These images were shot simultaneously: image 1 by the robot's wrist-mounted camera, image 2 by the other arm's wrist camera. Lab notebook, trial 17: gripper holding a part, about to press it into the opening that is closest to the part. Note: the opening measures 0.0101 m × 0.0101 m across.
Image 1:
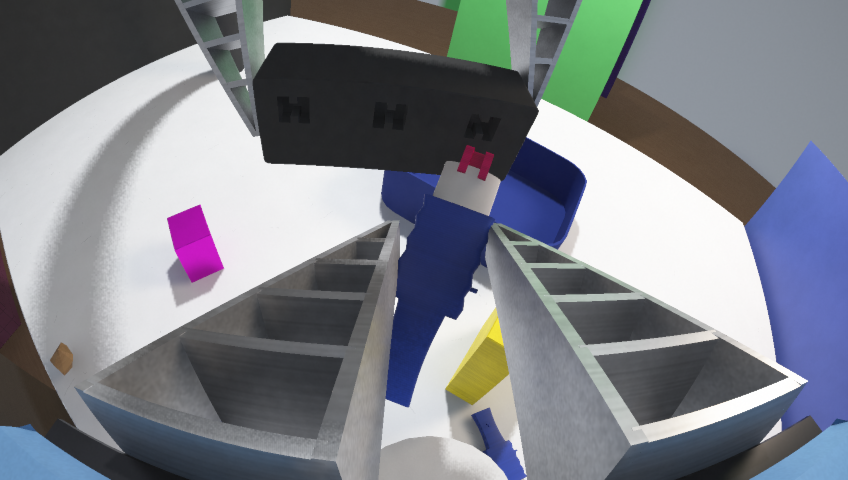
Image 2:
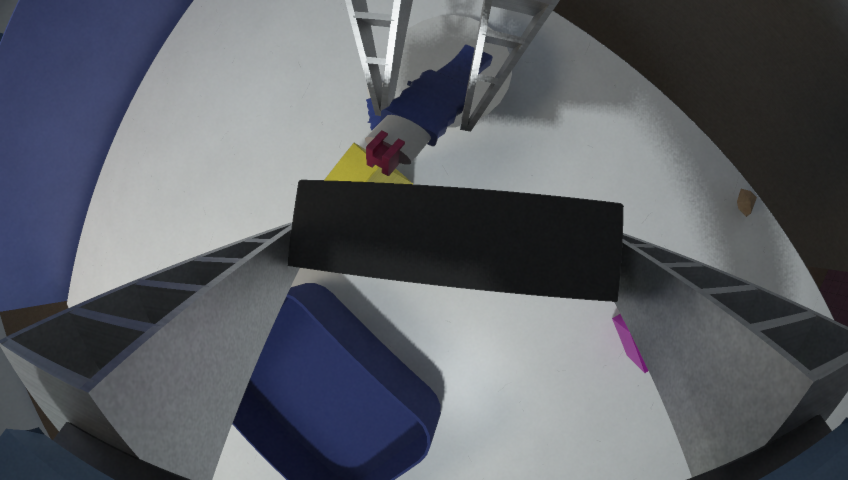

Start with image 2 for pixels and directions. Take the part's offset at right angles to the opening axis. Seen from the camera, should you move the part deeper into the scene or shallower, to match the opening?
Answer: Shallower
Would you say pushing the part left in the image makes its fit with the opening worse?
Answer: No
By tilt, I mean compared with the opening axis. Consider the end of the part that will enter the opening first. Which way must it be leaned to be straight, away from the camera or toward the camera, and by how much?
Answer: Away from the camera, 20°
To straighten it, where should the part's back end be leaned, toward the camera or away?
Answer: It should be leaned toward the camera.
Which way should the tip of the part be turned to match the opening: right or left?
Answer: Right
